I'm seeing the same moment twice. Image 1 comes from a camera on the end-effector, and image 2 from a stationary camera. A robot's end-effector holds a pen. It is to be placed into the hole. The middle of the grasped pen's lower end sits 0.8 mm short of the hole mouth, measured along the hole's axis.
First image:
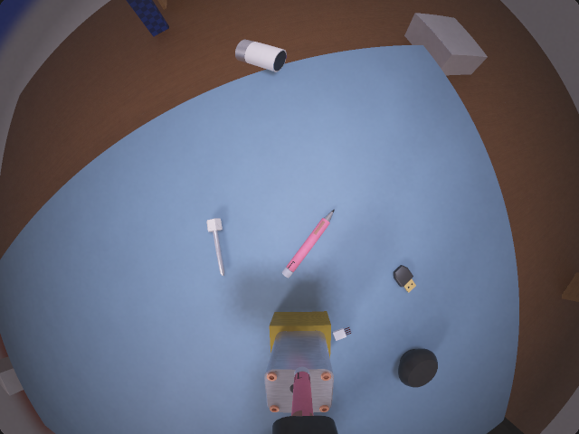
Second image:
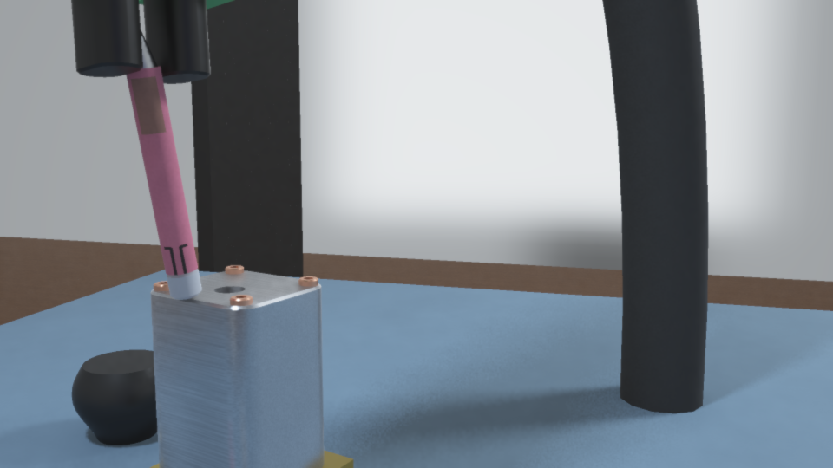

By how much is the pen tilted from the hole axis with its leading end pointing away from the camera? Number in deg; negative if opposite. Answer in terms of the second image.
5.8
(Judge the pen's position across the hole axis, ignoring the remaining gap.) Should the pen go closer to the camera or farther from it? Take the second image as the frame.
Farther
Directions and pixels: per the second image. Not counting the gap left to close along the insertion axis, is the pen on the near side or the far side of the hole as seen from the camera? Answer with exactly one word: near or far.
near
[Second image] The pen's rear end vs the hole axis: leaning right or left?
Left
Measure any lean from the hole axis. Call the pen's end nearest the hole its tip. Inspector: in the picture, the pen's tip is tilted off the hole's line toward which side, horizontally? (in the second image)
Right
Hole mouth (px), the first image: (297,388)
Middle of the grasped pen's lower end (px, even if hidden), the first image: (302,372)
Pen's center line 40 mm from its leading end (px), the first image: (302,404)
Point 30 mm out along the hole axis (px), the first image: (295,418)
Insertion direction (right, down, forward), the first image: [0.06, 0.08, 0.99]
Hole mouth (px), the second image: (229,289)
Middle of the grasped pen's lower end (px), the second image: (186,295)
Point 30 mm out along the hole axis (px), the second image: (226,200)
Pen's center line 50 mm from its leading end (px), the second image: (156,140)
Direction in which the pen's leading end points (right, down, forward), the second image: [0.09, 0.95, 0.28]
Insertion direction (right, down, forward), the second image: [-0.01, 0.99, 0.16]
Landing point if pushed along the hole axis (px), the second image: (186,297)
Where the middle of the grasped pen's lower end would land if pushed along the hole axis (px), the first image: (302,371)
